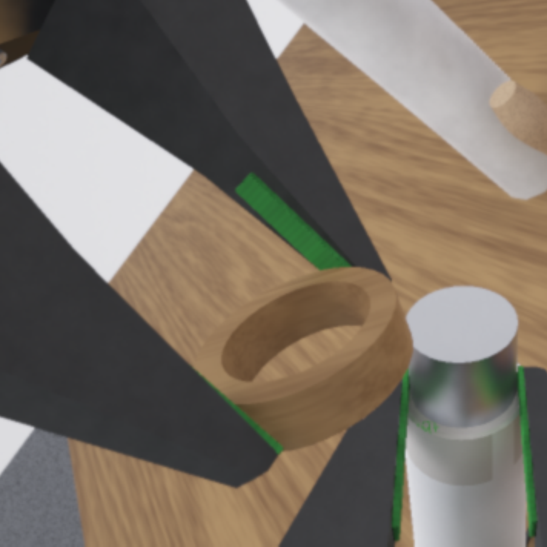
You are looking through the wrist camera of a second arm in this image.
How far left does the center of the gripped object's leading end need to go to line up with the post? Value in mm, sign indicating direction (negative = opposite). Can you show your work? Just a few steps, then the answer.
Leading end at (317, 373), post at (461, 321)
Gap along the axis ≈ 9.9 mm
Pushed straight on, it lands at (325, 418)
Its miss has a component of 143.6 px left
Scale that way ≈ 5.73 px/mm
Offset = 143.6 / 5.73 = 25.1 mm
Answer: -25.1
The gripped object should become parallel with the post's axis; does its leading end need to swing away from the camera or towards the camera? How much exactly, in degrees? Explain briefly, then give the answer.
Leading end at (317, 373)
10 mm back along its center line: (294, 322)
If it were straight, that would be at (309, 324)
The difference has a component of 5.2 px away from the camera
At about 4.45 px/mm, that's 5.2 / 4.45 = 1.2 mm
Its tail end leans asin(1.2 / 10) = 7° that way, so its leading end points towards the camera
Answer: away, 7°
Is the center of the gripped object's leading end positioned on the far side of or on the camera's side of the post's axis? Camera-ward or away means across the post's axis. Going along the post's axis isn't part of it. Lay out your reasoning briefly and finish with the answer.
Leading end at (317, 373), post at (461, 321)
Gap along the axis ≈ 9.9 mm
Pushed straight on, it lands at (325, 418)
Its miss has a component of 76.0 px towards the camera
Scale that way ≈ 4.07 px/mm
Offset = 76.0 / 4.07 = 18.7 mm
Answer: camera's side
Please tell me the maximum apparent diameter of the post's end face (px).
113 px
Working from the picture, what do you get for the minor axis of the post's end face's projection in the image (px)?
76 px
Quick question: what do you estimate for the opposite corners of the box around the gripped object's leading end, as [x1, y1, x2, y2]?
[219, 310, 413, 454]
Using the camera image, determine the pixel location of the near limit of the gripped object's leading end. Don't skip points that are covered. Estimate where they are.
(309, 447)
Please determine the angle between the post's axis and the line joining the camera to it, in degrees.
49°
